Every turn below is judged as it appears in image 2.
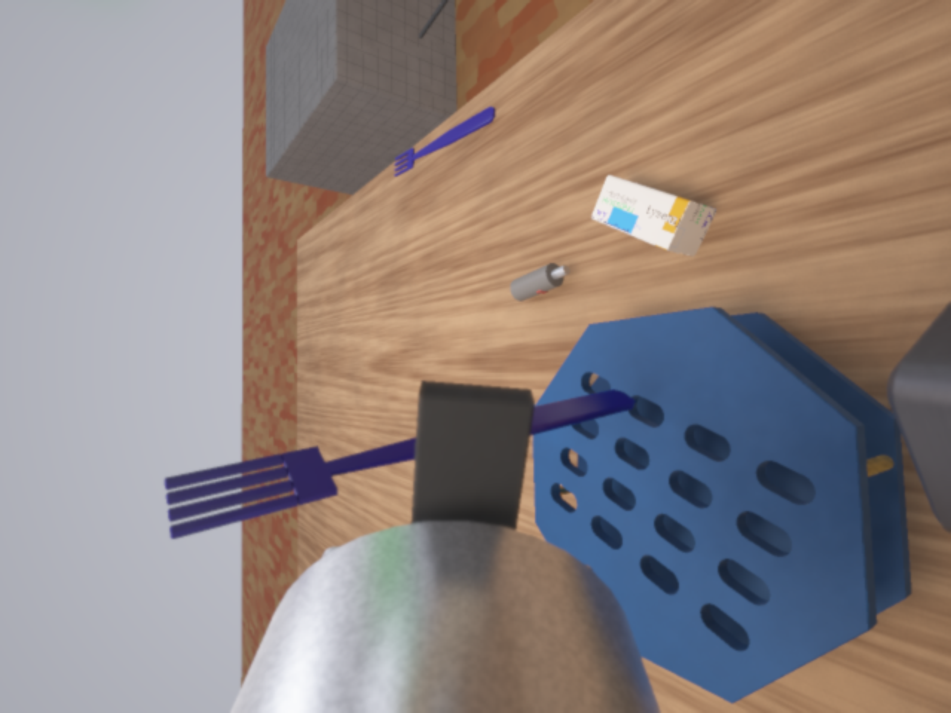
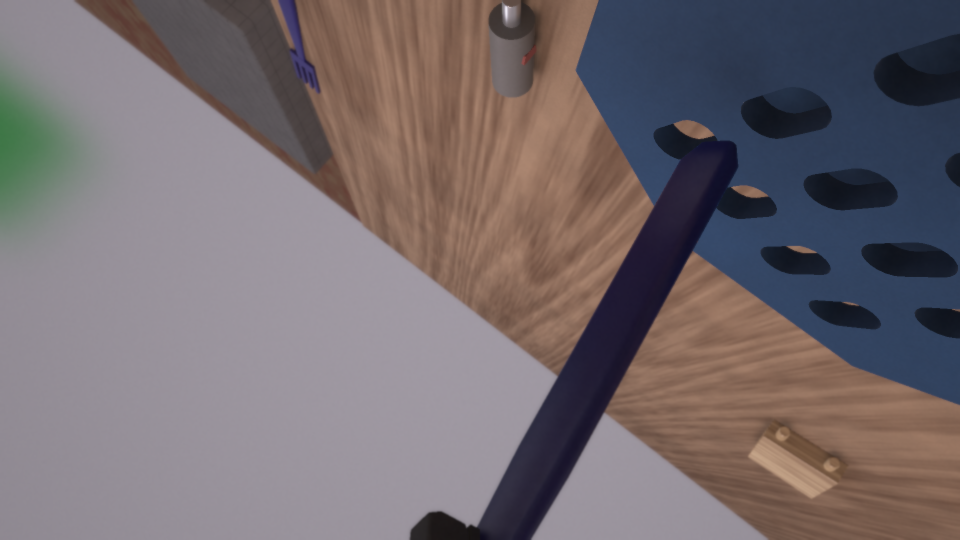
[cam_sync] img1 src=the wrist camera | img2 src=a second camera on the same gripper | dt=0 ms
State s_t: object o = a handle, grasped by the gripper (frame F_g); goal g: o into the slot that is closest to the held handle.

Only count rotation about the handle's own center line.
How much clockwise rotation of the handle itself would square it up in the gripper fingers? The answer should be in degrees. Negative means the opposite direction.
-11

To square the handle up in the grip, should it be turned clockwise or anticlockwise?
anticlockwise
